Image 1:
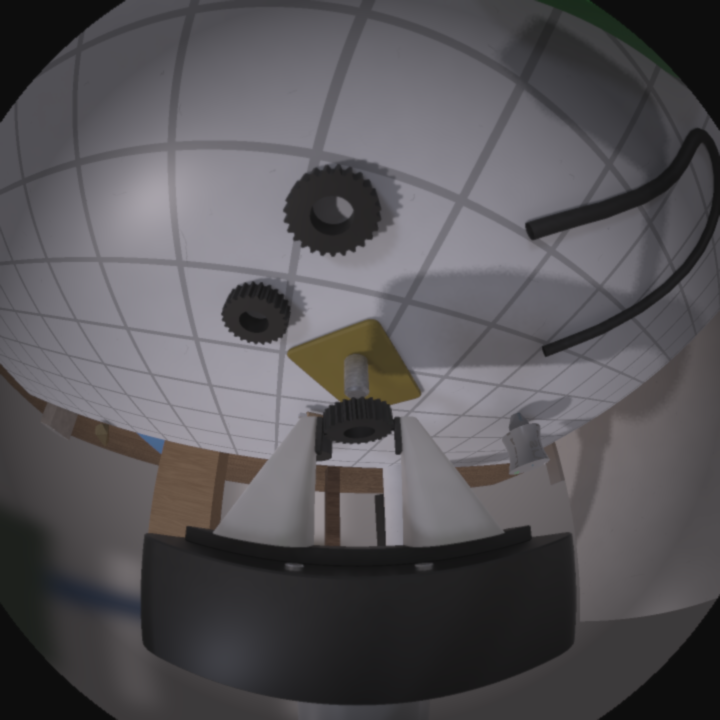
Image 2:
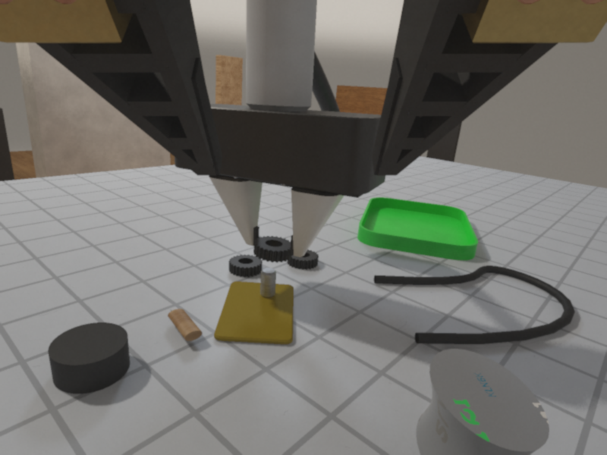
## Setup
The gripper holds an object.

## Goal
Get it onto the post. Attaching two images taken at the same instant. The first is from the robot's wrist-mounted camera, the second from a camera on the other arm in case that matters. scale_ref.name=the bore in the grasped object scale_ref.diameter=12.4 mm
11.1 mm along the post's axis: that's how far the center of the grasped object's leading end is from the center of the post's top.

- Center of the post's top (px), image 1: [356, 394]
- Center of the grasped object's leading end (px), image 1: [357, 413]
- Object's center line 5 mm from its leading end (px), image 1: [358, 424]
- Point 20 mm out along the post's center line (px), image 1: [358, 437]
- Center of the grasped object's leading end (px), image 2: [272, 254]
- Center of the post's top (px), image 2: [268, 270]
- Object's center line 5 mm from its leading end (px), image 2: [273, 247]
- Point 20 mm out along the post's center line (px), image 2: [270, 244]
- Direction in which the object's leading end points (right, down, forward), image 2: [-0.13, 0.93, 0.36]
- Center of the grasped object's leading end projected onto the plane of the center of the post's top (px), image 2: [272, 268]
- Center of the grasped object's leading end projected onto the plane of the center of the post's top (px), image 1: [356, 389]
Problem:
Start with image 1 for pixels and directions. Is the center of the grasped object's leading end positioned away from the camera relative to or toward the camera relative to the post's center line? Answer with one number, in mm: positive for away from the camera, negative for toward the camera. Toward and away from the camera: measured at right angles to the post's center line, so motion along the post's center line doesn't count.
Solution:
-4.6
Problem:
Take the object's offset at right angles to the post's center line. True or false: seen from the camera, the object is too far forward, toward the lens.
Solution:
True
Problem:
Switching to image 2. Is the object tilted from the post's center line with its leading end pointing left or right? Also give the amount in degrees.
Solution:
Left, 3.2 degrees
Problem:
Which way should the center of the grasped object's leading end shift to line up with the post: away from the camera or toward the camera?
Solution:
Toward
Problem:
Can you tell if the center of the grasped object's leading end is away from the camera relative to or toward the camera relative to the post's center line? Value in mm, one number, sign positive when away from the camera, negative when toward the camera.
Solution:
4.1
